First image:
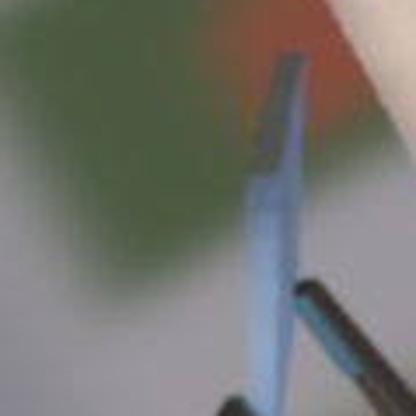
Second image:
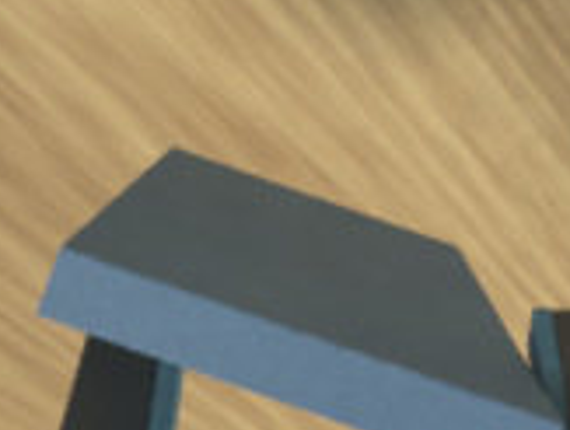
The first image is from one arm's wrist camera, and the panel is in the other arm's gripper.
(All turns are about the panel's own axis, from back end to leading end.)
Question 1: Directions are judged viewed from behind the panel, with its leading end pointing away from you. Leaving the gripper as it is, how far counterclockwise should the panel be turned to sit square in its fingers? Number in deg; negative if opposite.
17

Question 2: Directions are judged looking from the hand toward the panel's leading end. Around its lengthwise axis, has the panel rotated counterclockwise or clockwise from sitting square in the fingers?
clockwise
